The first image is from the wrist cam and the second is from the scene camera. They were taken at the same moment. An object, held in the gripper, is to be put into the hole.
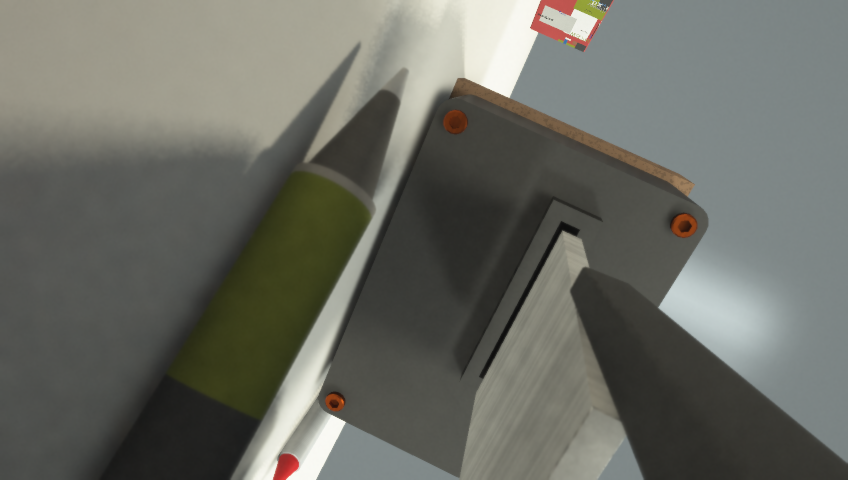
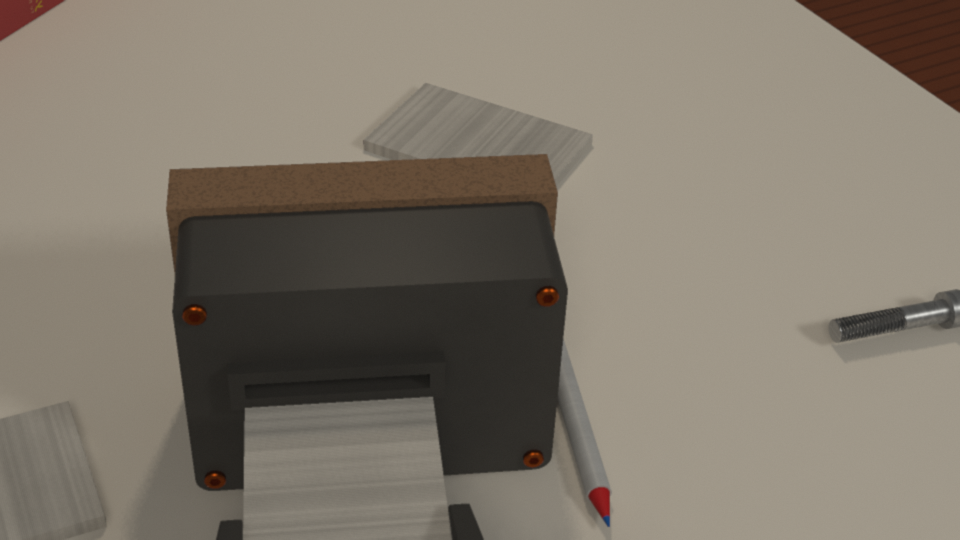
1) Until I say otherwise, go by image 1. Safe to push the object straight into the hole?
Yes. It's lined up and straight, so push it straight in.
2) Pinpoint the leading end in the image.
[525, 320]
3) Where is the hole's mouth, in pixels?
[526, 307]
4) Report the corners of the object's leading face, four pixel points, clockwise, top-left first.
[562, 230], [581, 239], [492, 400], [476, 392]
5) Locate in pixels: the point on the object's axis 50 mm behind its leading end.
[519, 447]
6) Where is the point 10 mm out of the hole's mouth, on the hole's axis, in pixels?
[525, 323]
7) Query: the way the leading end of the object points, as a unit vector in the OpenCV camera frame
[0.19, -0.27, 0.94]
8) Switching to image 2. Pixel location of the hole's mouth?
[338, 386]
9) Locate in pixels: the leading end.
[339, 408]
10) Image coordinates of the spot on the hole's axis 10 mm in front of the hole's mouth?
[339, 413]
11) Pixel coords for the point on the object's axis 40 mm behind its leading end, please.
[347, 528]
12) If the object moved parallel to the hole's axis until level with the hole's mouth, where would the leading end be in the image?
[338, 386]
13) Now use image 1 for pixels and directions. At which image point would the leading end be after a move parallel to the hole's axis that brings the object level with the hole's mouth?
[526, 307]
